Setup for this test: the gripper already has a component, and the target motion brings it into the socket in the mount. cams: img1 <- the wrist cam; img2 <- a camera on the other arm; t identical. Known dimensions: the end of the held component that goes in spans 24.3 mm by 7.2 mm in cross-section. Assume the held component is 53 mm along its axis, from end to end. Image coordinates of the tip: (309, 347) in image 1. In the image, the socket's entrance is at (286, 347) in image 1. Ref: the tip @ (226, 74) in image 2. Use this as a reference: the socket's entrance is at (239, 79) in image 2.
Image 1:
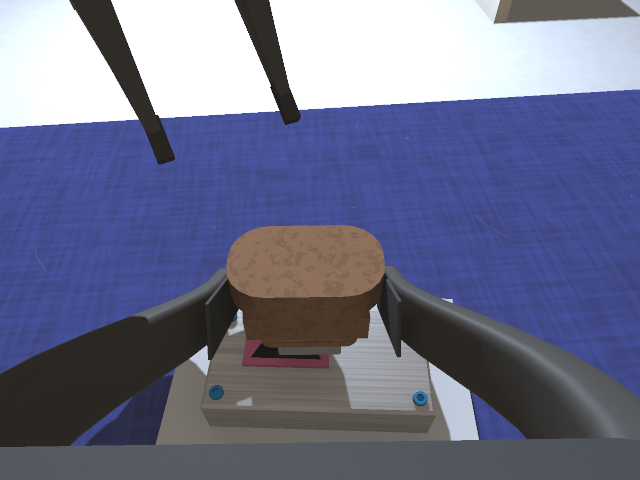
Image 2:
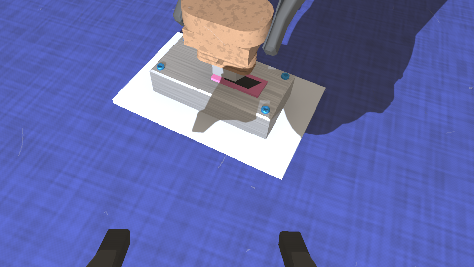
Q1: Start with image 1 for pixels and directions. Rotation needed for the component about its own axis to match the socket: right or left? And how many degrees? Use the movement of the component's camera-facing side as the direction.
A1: 3 deg left
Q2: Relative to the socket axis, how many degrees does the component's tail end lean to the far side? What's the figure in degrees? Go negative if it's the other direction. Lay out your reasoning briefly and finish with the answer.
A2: If it were straight, the component would be seen about 28° from end-on
It's seen about 31° from end-on
Its tail end leans 31 - 28 = 3° to the far side, so its tip points to the near side
Answer: +3
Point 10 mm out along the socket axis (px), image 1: (285, 335)
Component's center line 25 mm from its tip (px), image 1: (308, 310)
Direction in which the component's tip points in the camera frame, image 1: [0.01, 0.70, 0.71]
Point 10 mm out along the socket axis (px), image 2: (240, 67)
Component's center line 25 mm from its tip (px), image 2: (226, 45)
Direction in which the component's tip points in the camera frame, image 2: [-0.02, 0.55, 0.84]
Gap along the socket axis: 0.4 mm
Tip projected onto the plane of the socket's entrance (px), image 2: (226, 74)
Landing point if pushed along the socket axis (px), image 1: (309, 347)
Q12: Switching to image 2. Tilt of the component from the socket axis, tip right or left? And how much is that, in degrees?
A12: 1 deg right
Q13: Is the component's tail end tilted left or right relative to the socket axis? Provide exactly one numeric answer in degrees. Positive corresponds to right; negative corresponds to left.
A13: -1
